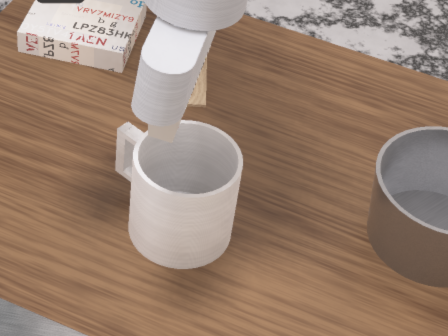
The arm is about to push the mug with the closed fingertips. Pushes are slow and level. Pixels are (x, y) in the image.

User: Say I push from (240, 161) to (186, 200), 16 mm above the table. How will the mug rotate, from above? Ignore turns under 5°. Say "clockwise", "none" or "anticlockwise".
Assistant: none
